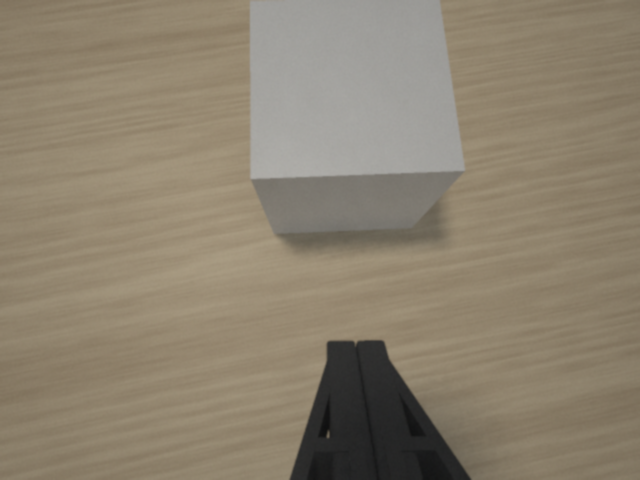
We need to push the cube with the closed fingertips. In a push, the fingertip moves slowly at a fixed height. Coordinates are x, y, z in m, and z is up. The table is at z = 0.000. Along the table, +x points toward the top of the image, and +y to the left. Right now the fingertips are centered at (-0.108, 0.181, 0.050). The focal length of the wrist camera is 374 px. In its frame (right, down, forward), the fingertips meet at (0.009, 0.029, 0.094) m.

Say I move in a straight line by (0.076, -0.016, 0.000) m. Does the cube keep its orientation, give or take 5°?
No

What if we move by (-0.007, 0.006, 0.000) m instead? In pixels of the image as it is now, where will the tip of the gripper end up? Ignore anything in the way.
(329, 385)

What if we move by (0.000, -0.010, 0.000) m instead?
(393, 356)

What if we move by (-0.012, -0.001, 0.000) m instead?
(361, 407)

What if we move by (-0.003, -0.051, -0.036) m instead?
(491, 358)
